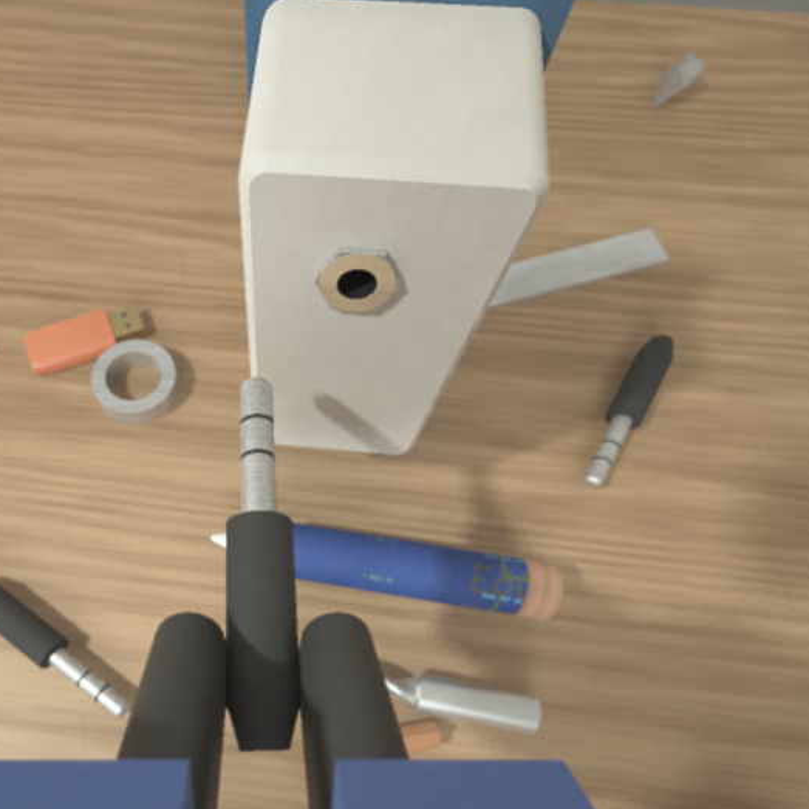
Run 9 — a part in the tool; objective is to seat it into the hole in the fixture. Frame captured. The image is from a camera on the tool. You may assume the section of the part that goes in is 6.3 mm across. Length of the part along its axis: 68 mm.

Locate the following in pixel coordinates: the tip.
[256, 384]

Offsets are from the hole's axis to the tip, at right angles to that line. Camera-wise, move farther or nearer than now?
Nearer

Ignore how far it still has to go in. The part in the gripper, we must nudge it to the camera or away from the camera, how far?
To the camera, 20.0 mm.

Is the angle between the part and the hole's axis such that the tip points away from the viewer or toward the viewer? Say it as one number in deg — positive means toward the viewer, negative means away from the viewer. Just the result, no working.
-4

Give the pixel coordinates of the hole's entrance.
[356, 284]

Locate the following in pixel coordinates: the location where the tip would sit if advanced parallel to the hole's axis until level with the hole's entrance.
[259, 354]

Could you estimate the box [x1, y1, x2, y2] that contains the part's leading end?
[244, 376, 267, 391]

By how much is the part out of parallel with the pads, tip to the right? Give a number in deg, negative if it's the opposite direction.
-1

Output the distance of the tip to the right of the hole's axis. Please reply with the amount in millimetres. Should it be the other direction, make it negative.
-16.1

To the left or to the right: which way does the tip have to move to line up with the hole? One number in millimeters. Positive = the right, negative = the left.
+16.1

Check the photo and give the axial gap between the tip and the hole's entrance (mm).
6.9 mm

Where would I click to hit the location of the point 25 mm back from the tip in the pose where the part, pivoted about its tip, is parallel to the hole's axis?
[241, 502]

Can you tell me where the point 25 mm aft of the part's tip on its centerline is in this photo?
[258, 498]

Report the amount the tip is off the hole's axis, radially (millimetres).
25.7 mm
